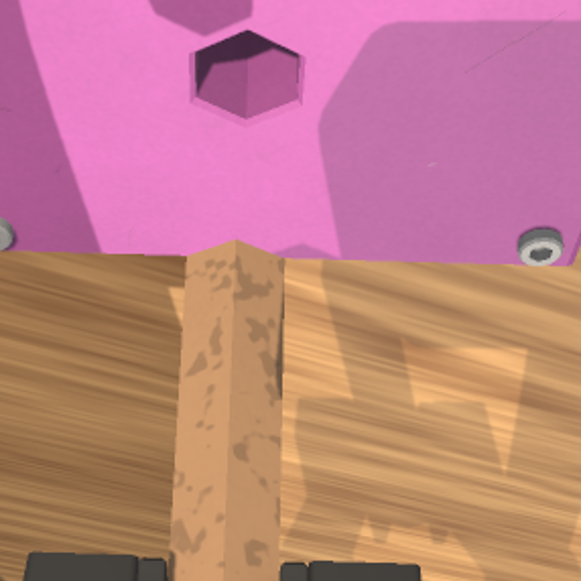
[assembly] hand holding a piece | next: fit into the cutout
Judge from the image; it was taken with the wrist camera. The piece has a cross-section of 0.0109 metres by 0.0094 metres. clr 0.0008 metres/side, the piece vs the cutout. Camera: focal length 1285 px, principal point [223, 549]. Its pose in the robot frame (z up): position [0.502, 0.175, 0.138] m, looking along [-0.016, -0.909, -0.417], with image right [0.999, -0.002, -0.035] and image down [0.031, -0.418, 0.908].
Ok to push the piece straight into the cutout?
Yes. It's lined up and straight, so guide it straight in.
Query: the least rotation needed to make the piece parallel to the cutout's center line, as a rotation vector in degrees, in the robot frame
[0, 0, 0]
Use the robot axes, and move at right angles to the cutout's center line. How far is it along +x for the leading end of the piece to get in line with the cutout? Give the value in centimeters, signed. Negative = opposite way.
0.04
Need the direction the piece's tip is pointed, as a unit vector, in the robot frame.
[0.00, 0.00, -1.00]
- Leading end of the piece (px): [235, 274]
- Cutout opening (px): [246, 80]
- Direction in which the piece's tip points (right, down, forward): [0.04, -0.91, 0.42]
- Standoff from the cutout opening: 2.52 cm
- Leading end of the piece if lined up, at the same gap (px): [239, 274]
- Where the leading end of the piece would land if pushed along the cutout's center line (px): [243, 80]
